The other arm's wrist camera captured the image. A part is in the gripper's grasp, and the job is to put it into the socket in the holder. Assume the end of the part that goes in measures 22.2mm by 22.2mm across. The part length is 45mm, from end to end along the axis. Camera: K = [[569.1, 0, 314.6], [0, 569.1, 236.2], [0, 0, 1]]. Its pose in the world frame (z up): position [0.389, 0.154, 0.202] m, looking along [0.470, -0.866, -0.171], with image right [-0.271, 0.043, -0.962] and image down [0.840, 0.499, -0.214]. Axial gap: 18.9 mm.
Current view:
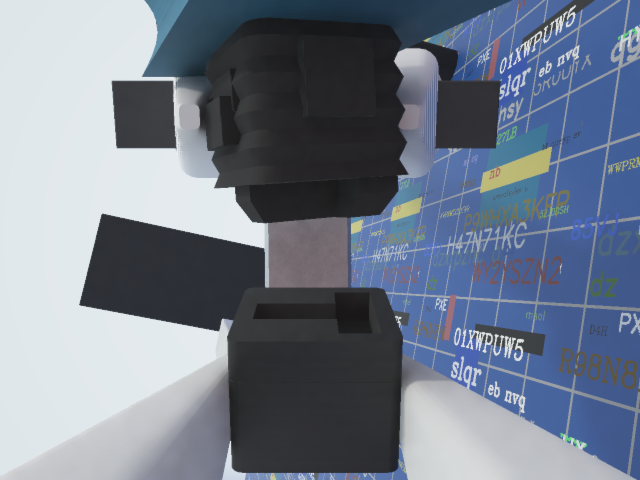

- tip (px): [308, 218]
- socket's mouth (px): [315, 310]
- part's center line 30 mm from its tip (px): [295, 36]
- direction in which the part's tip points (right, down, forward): [0.07, 0.99, 0.09]
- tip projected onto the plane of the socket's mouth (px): [308, 323]
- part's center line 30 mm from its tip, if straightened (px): [307, 30]
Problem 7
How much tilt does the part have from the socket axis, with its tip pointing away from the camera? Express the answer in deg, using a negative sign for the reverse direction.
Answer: -7
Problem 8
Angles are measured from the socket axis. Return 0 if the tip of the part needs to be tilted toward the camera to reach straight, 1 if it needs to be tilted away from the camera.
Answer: 1
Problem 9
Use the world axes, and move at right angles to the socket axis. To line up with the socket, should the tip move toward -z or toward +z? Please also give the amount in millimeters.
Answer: -z, 1.9 mm
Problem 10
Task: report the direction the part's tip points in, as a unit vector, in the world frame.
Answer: [0.86, 0.42, -0.29]
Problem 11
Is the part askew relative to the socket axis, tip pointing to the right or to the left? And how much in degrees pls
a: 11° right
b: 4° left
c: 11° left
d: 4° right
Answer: d
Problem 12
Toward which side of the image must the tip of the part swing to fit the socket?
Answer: Left
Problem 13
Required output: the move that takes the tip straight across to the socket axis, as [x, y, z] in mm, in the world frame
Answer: [1.5, -6.3, -1.9]
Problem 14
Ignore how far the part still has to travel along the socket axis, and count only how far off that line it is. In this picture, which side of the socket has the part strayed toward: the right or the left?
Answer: It has strayed toward the left.
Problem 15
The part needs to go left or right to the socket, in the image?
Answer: Right
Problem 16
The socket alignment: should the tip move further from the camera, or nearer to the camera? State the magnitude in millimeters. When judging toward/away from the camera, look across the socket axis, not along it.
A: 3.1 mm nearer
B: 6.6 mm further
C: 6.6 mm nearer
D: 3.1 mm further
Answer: B
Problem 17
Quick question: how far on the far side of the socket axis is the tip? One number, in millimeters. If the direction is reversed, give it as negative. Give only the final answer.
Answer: -6.6
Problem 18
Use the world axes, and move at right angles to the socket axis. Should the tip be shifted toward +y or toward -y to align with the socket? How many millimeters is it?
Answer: -y, 6.3 mm
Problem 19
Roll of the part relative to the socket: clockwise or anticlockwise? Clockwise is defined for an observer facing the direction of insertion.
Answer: anticlockwise
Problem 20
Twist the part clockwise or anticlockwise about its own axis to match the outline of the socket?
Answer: clockwise
